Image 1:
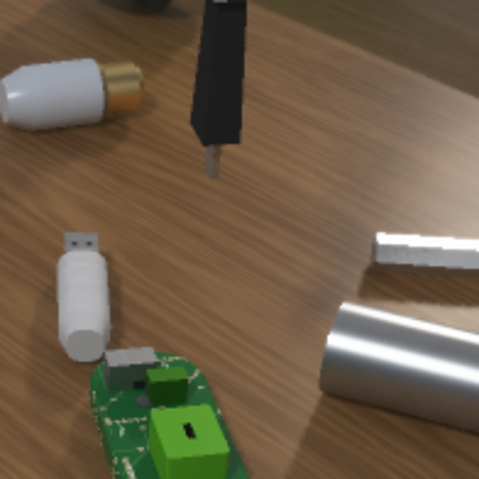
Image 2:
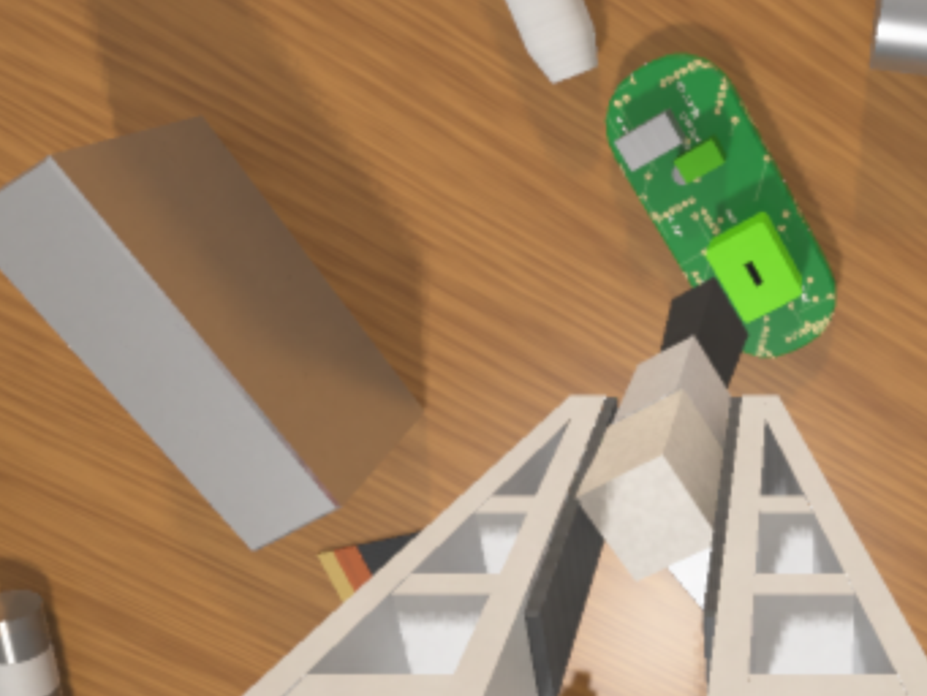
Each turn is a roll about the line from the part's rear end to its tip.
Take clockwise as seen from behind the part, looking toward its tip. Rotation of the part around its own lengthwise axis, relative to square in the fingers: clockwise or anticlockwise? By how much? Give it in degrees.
Anticlockwise, 28 degrees

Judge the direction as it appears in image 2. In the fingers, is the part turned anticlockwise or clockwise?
Anticlockwise

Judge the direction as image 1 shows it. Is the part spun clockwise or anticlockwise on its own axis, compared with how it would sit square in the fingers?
Anticlockwise

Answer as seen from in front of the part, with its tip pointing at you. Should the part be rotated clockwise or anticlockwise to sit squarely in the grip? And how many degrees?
Anticlockwise, 28 degrees
